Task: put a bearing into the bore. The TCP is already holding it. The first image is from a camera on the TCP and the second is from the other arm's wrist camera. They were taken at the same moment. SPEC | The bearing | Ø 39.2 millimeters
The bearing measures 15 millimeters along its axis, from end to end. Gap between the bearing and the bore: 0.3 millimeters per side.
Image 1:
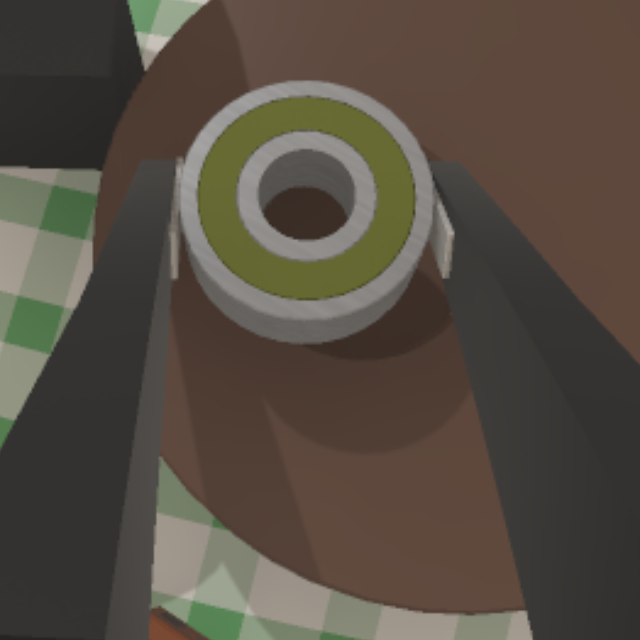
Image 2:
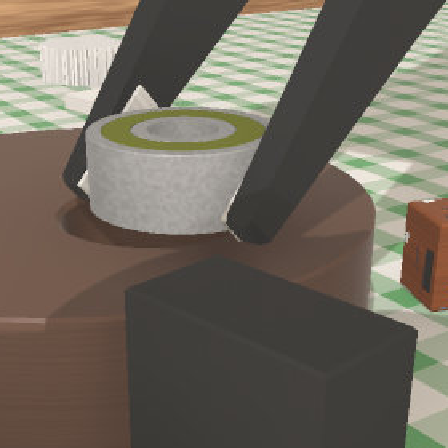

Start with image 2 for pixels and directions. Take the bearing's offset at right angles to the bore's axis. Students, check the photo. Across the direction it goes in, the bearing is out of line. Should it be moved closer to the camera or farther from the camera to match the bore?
Farther

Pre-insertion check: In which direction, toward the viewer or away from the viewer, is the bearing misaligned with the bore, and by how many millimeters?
Toward the viewer, 7.2 mm

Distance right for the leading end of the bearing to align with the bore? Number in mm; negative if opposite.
-6.7

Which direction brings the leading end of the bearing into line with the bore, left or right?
Left

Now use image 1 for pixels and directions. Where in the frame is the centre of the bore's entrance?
[361, 239]

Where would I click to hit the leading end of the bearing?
[304, 228]

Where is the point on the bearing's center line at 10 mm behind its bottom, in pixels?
[305, 206]

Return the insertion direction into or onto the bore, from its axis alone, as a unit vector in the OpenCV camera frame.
[0.04, 0.36, 0.93]

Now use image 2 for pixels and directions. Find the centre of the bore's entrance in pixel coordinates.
[152, 212]

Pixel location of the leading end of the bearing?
[183, 201]

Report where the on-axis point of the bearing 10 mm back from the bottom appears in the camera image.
[183, 154]

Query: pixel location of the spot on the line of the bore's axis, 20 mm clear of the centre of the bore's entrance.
[150, 121]

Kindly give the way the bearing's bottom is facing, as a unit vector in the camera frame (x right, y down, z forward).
[0.00, 0.90, 0.44]

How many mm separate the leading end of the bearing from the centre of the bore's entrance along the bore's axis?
5.0 mm

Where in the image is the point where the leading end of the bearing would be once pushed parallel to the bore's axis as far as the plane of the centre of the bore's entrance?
[184, 223]

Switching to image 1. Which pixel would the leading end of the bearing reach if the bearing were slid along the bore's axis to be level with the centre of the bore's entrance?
[303, 237]
